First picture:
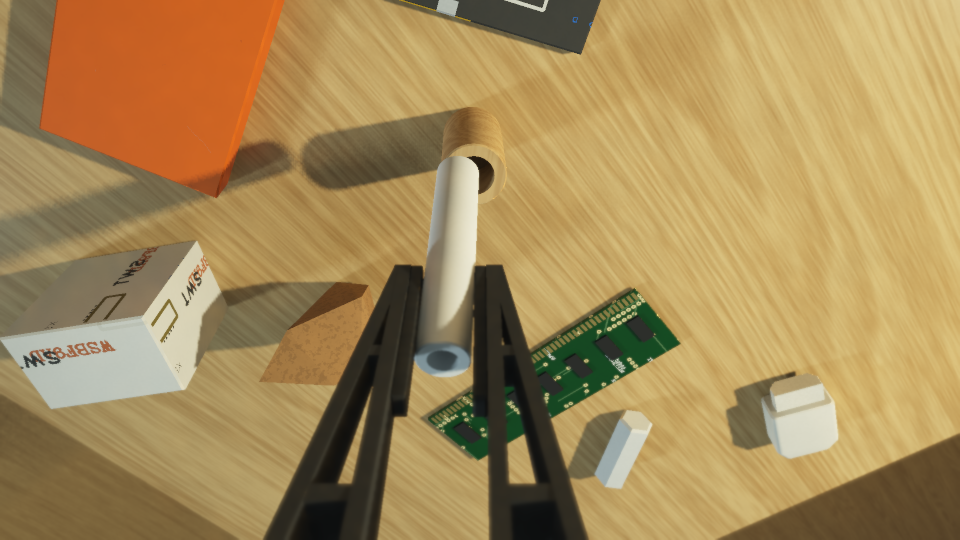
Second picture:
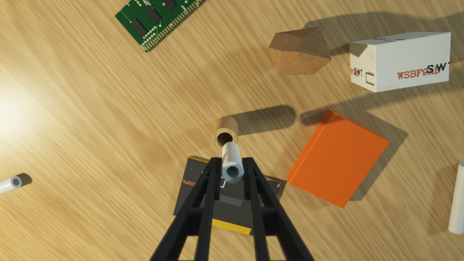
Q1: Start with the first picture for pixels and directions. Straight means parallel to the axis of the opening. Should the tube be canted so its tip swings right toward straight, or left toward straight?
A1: Left

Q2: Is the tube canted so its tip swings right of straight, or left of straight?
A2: Right

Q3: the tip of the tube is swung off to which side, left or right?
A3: right

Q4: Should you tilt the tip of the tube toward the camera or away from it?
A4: away

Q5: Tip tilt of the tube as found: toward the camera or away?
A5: As found, the tip is tilted 11° toward the camera.

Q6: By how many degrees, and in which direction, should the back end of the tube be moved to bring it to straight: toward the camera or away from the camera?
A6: 11°, toward the camera

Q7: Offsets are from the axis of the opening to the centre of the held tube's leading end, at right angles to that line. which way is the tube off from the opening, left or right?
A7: left

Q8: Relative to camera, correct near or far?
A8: Far

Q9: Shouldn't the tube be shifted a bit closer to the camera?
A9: No

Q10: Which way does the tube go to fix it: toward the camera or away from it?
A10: Away from the camera, 4 mm.
